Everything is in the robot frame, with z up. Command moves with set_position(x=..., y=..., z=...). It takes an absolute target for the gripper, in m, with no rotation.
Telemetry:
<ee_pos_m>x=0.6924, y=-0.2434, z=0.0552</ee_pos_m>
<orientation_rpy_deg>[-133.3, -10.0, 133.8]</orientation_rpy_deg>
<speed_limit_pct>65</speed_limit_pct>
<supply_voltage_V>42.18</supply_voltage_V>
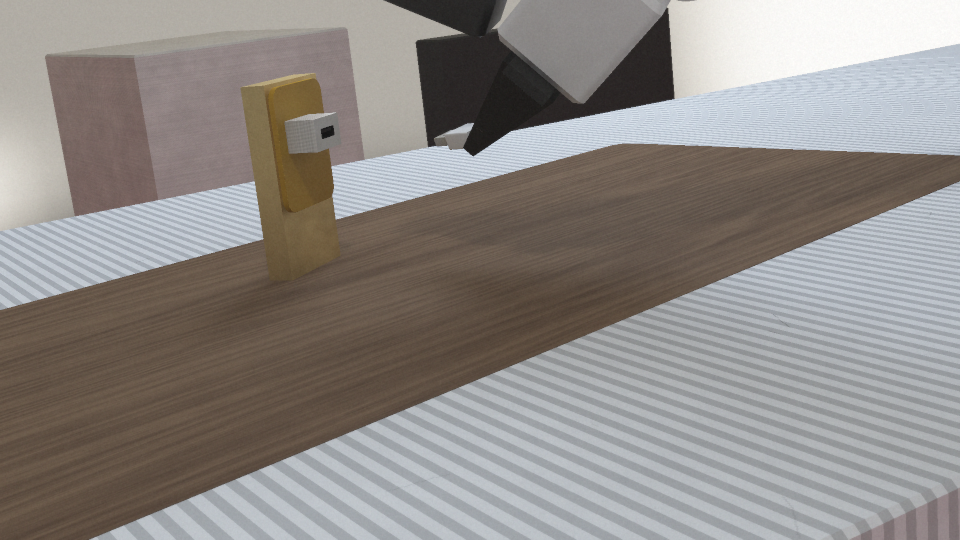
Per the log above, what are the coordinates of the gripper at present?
x=0.6924, y=-0.2434, z=0.0552

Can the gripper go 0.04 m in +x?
set_position(x=0.7324, y=-0.2434, z=0.0552)
